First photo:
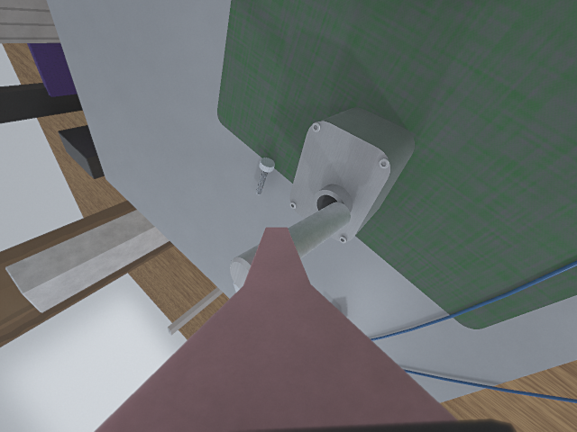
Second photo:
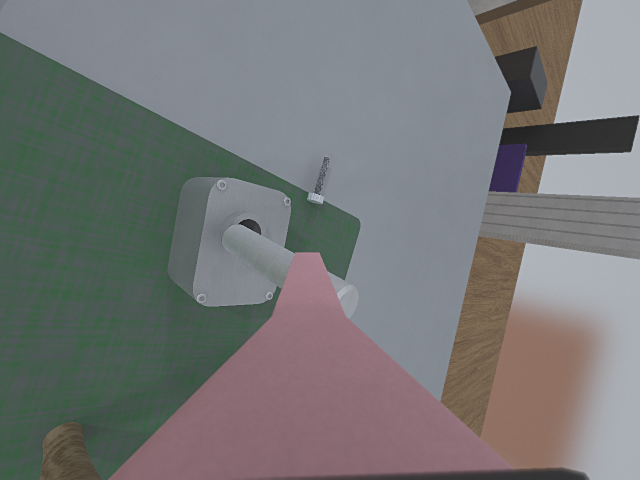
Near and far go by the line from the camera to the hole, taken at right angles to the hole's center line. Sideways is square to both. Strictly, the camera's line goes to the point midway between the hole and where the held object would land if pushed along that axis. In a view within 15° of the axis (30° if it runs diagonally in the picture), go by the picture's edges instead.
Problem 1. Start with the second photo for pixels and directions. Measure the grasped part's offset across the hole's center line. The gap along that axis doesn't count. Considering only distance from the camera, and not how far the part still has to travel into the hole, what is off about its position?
It is too close to the camera

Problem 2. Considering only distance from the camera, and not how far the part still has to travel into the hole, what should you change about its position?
Move it farther from the camera

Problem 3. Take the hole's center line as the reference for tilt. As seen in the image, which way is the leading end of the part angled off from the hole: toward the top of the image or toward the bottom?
top

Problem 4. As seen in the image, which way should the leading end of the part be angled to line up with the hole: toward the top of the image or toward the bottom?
bottom

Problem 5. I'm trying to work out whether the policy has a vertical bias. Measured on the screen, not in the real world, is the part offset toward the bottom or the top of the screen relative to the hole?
Bottom

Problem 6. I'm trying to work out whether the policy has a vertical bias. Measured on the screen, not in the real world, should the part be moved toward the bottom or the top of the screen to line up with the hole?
Top

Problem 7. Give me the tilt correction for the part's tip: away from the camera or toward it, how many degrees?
Away from the camera, 5°
